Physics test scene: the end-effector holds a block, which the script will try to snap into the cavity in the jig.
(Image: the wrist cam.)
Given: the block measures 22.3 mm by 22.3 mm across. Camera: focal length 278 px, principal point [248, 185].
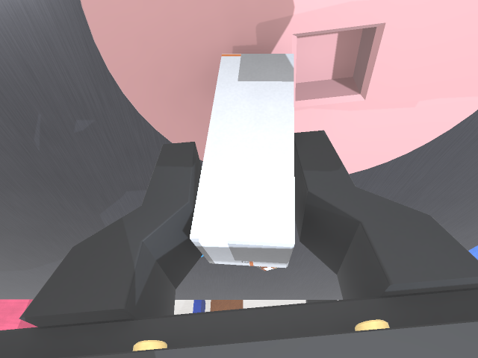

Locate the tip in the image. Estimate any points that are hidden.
[258, 81]
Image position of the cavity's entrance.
[332, 70]
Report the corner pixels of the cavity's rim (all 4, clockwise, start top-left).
[297, 39], [378, 29], [361, 97], [295, 103]
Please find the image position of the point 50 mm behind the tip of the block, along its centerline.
[247, 215]
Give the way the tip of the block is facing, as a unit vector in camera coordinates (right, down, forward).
[0.07, -0.88, 0.46]
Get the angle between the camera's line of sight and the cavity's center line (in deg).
35 deg
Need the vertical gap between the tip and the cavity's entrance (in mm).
2.8 mm
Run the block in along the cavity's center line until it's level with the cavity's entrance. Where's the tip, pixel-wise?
[258, 76]
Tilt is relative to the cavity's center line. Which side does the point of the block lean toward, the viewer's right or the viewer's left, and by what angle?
The viewer's right, 8°
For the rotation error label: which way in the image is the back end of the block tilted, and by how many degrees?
Left, 8°
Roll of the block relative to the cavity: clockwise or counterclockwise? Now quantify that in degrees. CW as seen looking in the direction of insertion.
clockwise, 3 deg
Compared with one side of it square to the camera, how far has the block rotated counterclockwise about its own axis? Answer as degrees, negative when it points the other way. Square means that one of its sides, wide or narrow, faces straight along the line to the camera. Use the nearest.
5
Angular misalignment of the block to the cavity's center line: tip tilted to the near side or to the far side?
near side
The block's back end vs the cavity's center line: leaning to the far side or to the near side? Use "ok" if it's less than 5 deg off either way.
far side
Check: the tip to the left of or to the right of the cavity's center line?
left
